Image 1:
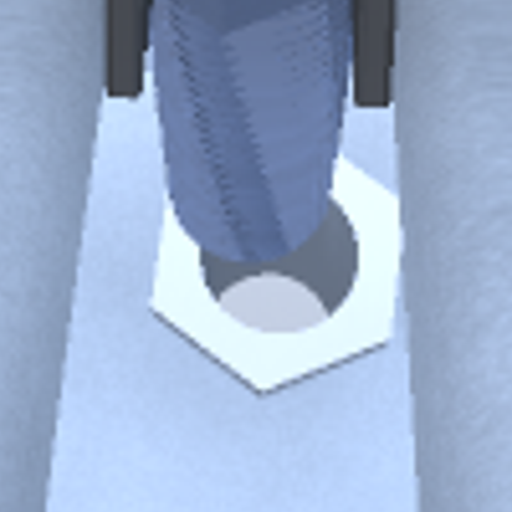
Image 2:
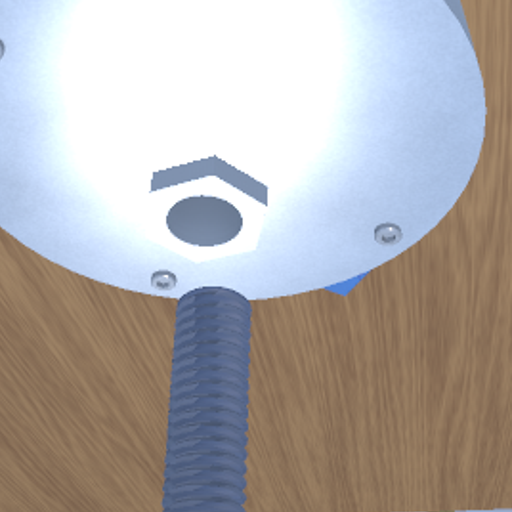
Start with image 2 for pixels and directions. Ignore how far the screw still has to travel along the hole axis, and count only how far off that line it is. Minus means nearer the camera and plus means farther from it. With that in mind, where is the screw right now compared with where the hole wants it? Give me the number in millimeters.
+3 mm
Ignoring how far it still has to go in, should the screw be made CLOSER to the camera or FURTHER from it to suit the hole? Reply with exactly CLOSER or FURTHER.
CLOSER
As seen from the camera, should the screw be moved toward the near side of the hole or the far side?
near
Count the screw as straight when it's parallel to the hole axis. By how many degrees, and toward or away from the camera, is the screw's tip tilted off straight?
3 degrees, toward the camera.
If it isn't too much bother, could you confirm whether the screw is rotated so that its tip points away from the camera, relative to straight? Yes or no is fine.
No
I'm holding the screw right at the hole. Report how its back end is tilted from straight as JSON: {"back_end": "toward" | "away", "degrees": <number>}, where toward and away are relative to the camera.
{"back_end": "away", "degrees": 3}
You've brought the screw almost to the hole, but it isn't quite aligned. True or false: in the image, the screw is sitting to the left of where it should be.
False
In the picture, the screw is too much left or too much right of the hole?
Too much right
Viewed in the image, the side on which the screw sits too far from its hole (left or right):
Right
